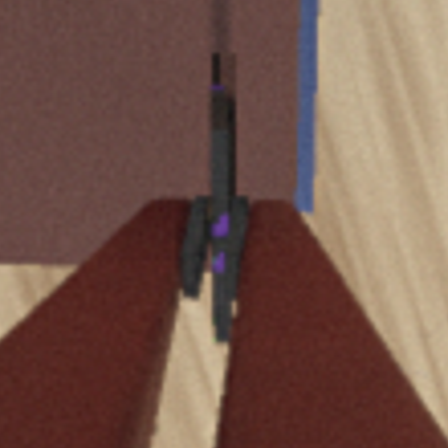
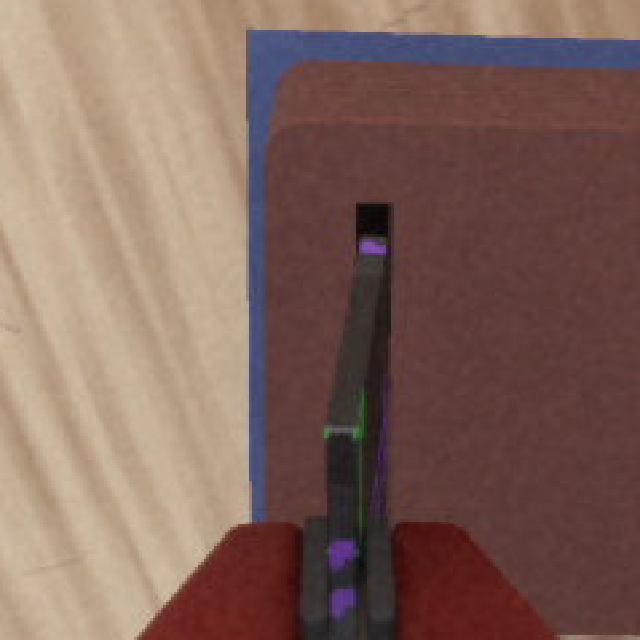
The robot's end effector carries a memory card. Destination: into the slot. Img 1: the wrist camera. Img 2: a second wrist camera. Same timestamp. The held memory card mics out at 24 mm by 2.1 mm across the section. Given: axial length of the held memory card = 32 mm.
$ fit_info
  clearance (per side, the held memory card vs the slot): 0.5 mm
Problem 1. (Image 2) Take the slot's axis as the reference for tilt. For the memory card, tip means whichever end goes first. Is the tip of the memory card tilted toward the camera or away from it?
toward

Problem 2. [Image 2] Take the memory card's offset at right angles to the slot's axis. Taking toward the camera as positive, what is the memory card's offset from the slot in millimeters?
1.1 mm

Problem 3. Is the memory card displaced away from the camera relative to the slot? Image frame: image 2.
No

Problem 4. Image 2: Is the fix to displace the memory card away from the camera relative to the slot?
Yes

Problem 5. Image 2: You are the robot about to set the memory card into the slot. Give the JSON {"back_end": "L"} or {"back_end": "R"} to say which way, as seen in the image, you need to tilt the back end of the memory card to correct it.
{"back_end": "R"}

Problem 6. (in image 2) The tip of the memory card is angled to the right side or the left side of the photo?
It is angled to the right side.
